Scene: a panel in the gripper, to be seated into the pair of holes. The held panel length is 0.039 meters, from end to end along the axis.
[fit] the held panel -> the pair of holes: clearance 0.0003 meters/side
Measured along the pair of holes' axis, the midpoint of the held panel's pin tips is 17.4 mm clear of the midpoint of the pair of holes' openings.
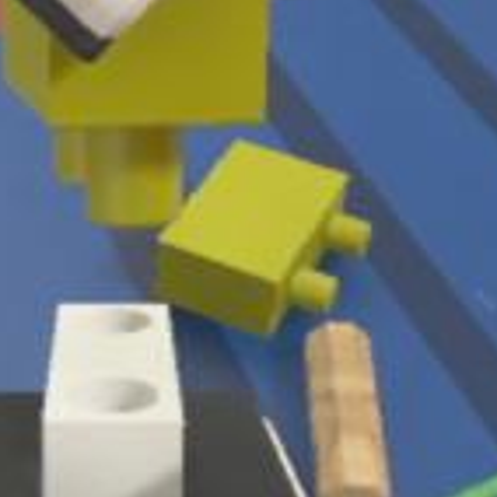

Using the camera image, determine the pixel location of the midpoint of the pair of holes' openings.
[112, 354]

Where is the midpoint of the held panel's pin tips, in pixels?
[111, 197]

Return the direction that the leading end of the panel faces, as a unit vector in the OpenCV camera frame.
[0.01, 0.96, 0.28]

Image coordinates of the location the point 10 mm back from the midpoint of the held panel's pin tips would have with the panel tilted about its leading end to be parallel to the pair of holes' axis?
[111, 97]

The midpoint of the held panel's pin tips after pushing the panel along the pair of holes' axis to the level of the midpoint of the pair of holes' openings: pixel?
[111, 361]

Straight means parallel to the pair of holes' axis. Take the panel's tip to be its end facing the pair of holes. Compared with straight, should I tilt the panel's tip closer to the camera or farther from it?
Farther from the camera.

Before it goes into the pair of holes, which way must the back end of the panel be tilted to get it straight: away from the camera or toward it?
The back end must be tilted 2° toward the camera.

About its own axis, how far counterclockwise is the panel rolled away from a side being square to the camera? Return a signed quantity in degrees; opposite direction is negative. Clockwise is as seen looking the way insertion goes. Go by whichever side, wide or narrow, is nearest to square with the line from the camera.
+10

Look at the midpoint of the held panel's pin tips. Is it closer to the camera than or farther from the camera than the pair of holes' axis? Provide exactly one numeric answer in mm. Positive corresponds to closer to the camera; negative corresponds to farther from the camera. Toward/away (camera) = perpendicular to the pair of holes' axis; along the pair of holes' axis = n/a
+2.0

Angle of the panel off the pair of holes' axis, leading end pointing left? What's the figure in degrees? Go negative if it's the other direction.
0

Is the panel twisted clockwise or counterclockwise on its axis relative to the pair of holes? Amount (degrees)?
10 degrees counterclockwise

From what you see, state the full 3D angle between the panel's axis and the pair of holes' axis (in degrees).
2
